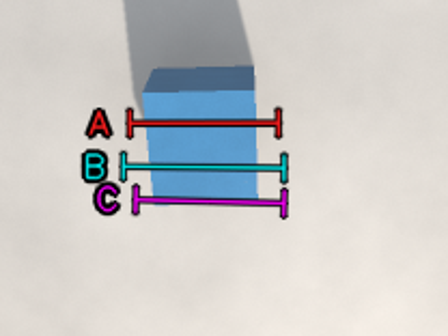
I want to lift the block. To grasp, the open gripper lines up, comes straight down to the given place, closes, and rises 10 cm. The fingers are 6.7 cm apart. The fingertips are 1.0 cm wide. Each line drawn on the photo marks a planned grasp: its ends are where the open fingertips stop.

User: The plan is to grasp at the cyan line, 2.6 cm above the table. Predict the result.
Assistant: It's held firmly, and lifts cleanly.
